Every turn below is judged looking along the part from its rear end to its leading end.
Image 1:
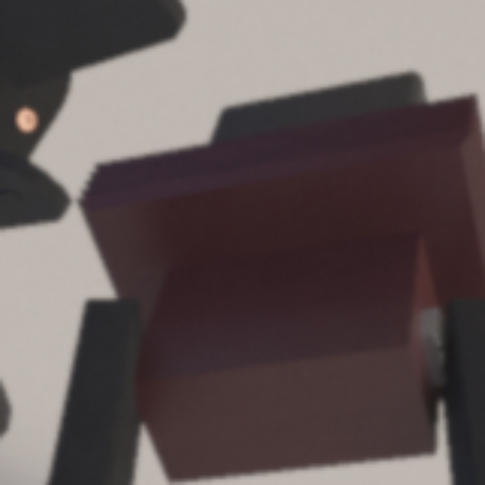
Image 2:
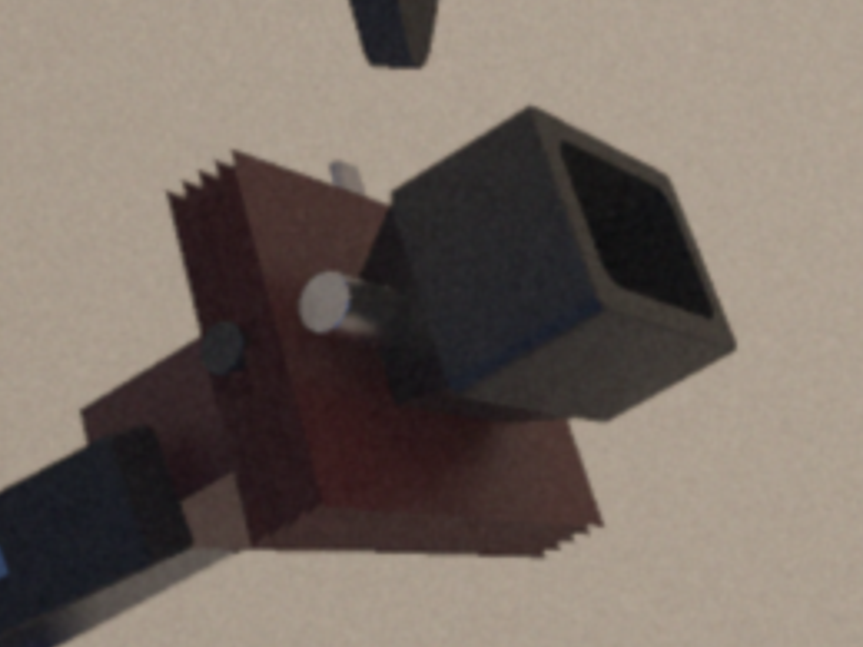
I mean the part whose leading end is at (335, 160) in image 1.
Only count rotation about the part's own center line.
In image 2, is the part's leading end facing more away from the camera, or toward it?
toward

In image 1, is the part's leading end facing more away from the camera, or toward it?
away

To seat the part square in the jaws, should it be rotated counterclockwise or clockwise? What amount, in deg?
clockwise, 15°

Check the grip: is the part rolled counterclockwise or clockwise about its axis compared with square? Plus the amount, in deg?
counterclockwise, 15°
